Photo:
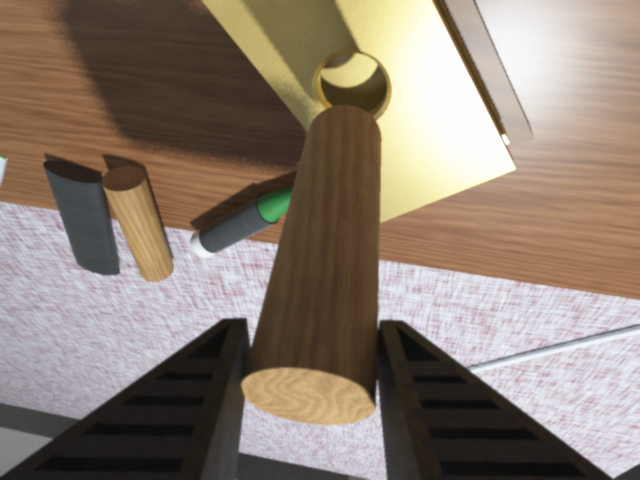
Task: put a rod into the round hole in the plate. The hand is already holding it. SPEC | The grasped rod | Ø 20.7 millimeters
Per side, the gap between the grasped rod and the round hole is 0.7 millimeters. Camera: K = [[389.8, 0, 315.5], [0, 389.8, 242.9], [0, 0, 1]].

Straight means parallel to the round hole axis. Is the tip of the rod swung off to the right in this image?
No.

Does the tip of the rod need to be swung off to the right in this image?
Yes.

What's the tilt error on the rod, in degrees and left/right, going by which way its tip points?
4° left

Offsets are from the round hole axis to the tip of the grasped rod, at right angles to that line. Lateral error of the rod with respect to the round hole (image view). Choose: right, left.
Right

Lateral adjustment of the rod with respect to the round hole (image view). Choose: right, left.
Left

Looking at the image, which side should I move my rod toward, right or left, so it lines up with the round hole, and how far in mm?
Left, 2 mm

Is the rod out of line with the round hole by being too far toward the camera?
No
